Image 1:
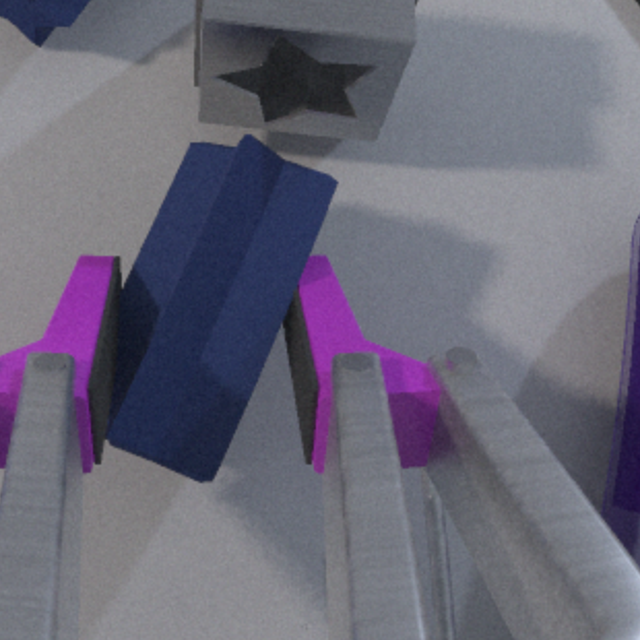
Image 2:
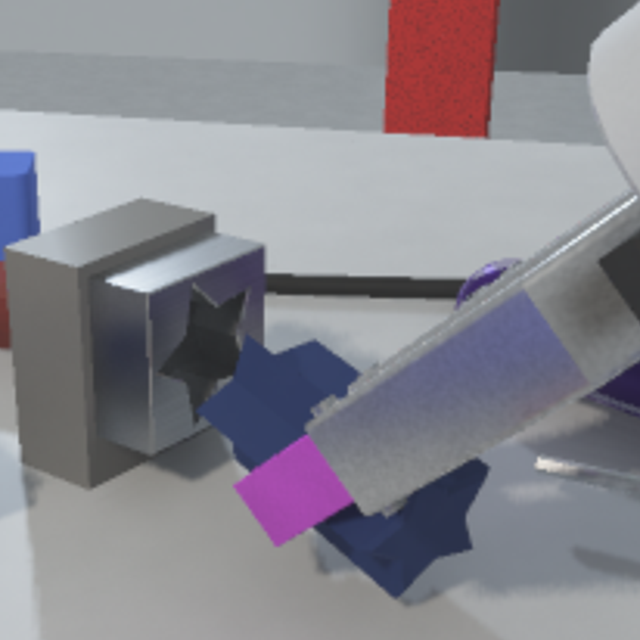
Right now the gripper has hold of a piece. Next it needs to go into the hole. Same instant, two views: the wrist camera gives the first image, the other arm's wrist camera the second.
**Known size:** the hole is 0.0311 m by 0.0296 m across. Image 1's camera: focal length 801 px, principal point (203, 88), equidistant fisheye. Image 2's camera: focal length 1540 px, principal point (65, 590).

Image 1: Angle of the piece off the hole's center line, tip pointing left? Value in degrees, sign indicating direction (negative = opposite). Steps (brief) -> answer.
Tip at (270, 167)
50 mm back along its center line: (160, 418)
If it were straight, that would be at (244, 437)
The difference has a component of 88.2 px left
At about 5.98 px/mm, that's 88.2 / 5.98 = 14.7 mm
Its tail end leans asin(14.7 / 50) = 17° that way, so its tip points right
So: -17
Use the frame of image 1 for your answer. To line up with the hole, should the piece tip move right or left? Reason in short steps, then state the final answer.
Tip at (270, 167), hole at (297, 87)
Gap along the axis ≈ 15.7 mm
Pushed straight in, it lands at (276, 96)
Its miss has a component of 20.2 px left
Scale that way ≈ 5.15 px/mm
Offset = 20.2 / 5.15 = 3.9 mm
So: Right
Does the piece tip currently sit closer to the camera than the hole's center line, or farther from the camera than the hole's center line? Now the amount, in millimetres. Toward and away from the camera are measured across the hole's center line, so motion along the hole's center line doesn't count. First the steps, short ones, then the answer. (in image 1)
Image 1: tip at (270, 167), hole at (297, 87)
Image 2: tip at (256, 389), hole at (210, 349)
Let g be the gap along the axis, d the offset away from image 1's camera, and s the offset to the right in image 1
s ≈ -3.9 mm
In image 1 it looks 15.2 mm out along the axis: 0.84 g + 0.54 d + 0.01 s = 15.2
In image 2 it looks 5.3 mm across the axis (down is positive): 0.85 d - 0.52 s = 5.3
Solving: g = 15.7 mm, d = 3.8 mm
So: 3.8 mm farther
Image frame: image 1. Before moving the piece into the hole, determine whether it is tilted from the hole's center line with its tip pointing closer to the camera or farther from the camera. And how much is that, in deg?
7 deg closer
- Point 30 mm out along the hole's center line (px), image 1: (287, 232)
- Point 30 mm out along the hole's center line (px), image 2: (323, 382)
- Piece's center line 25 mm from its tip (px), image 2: (327, 447)
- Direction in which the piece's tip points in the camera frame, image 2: [-0.47, -0.54, 0.69]
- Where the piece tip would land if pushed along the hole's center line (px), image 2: (199, 372)
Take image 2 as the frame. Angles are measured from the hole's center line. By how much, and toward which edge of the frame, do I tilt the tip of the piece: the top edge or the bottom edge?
15° toward the bottom edge
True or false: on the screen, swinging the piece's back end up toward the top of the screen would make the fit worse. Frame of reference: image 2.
False
